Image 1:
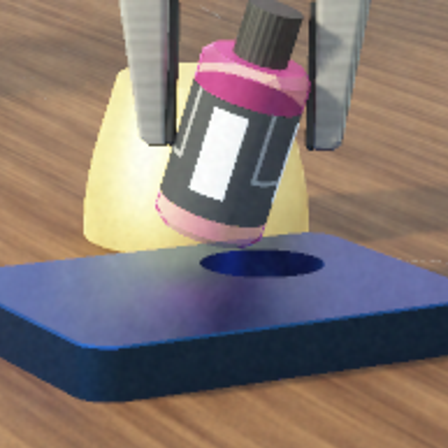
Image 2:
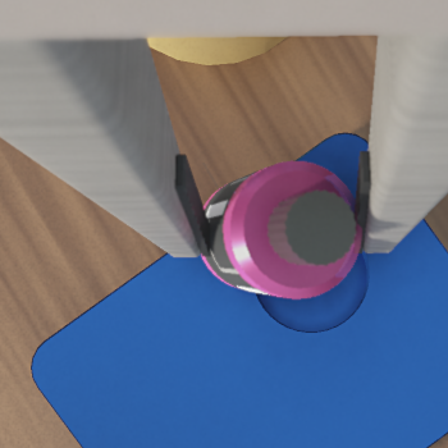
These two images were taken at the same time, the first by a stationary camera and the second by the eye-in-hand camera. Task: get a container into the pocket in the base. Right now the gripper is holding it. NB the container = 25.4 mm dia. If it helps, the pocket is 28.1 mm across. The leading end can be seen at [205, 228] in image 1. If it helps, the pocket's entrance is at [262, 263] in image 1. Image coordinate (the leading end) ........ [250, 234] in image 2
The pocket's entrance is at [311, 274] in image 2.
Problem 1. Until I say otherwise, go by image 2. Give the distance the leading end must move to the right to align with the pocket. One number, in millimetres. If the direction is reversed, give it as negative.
13.9
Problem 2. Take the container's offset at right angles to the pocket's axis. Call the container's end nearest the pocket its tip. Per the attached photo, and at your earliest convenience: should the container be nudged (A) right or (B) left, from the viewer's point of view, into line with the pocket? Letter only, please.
A
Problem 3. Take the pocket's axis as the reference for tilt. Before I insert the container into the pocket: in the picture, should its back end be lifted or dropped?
Lifted
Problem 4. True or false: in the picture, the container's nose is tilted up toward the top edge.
True
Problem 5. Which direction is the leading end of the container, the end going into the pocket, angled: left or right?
left
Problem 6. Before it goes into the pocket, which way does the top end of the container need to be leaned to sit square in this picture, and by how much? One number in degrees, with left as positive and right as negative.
17°
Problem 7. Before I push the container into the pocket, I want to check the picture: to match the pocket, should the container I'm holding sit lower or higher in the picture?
lower
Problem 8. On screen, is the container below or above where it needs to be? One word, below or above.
above
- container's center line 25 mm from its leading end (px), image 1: [238, 126]
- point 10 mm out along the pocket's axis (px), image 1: [262, 219]
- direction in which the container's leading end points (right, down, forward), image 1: [-0.30, 0.86, 0.40]
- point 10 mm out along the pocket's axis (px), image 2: [310, 271]
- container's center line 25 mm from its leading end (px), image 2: [278, 232]
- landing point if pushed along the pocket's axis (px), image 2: [252, 237]
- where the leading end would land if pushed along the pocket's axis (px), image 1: [205, 252]
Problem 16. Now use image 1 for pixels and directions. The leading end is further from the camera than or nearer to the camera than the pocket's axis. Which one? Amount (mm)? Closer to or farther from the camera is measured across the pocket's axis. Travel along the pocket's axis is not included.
10.2 mm further
